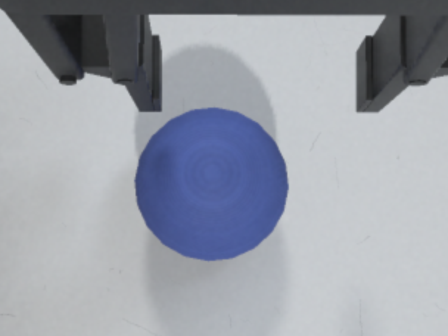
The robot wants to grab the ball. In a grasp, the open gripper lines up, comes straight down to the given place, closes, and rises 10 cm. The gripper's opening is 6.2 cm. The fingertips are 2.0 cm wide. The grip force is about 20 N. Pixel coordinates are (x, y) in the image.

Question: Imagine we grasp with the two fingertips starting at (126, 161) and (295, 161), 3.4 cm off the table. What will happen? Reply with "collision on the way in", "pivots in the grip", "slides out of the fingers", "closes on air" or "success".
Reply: success
